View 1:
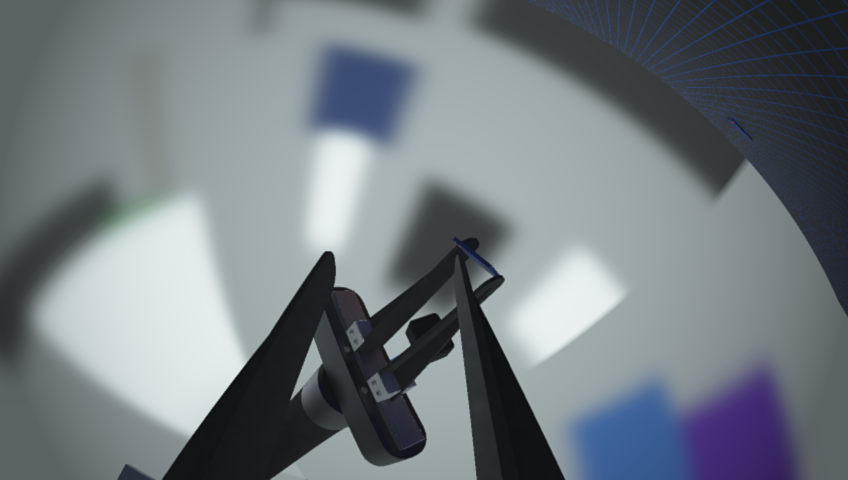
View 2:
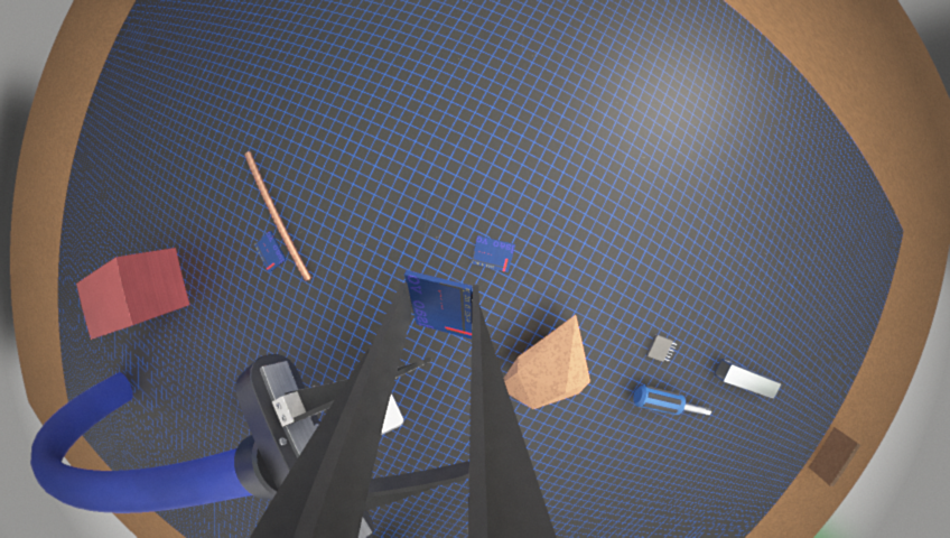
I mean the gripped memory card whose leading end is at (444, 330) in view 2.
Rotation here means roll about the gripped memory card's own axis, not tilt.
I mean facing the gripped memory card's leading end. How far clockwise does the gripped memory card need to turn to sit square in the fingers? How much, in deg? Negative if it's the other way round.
+16
